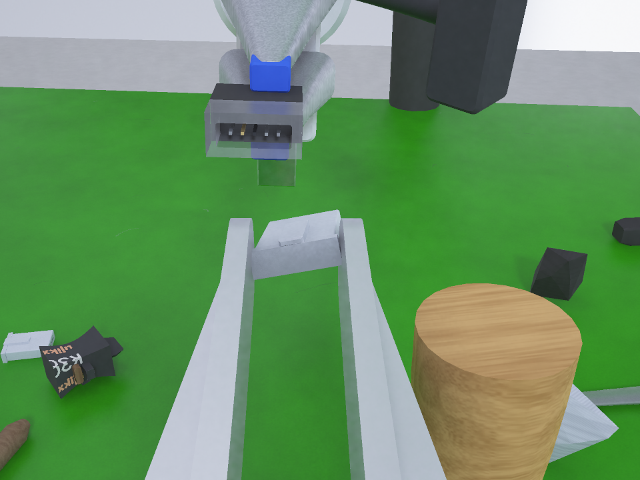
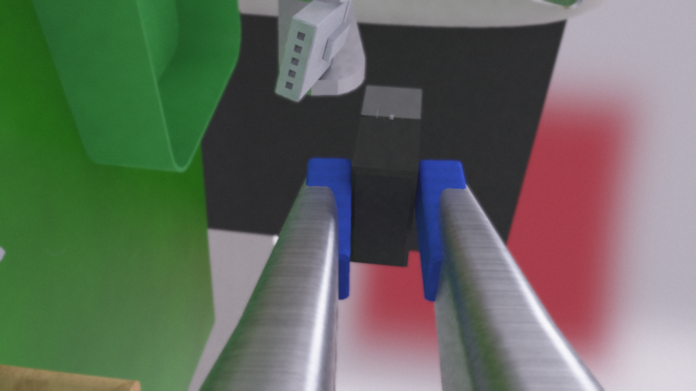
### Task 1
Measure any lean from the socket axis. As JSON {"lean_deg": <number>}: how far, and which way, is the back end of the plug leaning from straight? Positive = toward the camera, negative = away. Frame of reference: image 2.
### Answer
{"lean_deg": -5}
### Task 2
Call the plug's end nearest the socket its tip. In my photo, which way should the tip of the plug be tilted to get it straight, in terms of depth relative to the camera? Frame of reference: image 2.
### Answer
Away from the camera
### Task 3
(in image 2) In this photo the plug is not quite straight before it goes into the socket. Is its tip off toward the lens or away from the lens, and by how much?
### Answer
Toward the lens, 5°
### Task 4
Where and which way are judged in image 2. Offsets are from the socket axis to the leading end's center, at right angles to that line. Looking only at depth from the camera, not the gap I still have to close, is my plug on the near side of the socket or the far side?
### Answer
It's on the near side.
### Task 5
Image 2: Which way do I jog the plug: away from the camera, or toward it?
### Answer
away
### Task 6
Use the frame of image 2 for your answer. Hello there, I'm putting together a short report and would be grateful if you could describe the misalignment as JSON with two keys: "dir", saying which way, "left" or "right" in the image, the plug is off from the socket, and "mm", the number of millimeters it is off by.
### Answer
{"dir": "left", "mm": 20}
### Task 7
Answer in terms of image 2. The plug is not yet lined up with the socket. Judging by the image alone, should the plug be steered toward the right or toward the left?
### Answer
Toward the right
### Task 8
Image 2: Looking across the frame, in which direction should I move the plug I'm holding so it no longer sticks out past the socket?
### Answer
To the right.
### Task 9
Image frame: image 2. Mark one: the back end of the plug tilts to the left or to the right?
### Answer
right
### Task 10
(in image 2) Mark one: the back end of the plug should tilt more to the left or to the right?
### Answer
left
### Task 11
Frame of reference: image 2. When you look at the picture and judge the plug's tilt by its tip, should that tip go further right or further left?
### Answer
The tip should go further right.
